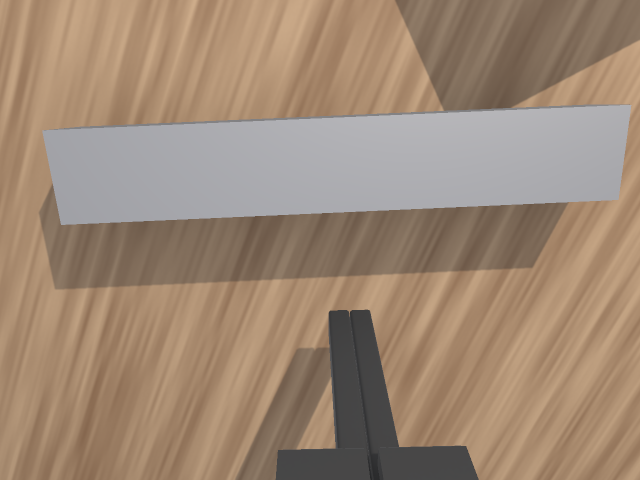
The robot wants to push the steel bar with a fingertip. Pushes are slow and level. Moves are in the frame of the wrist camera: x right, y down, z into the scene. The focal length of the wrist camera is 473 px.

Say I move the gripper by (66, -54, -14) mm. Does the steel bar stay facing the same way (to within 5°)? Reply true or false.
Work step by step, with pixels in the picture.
The push goes from (349, 323) to (607, 125).
In the picture, it goes mostly right.
The center of mass is at (337, 161).
The push's line passes below the center of mass.
Pushing right, below the center of mass, turns it counterclockwise.
Answer: false
